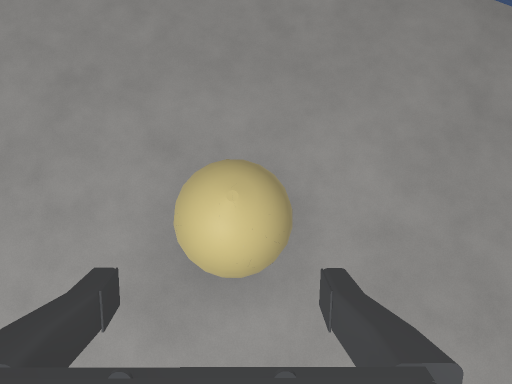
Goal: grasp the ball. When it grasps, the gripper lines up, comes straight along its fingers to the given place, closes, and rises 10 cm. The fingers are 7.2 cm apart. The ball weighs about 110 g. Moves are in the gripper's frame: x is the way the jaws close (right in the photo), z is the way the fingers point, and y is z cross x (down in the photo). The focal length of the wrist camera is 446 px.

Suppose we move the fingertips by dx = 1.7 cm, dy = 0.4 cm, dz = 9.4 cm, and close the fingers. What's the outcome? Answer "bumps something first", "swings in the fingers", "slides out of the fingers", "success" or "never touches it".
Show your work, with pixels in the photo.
Open fingertips: (196, 222) and (322, 223)
Their height above the table: 5.0 cm
Way in: a finger hits the ball at (193, 240).
Answer: bumps something first
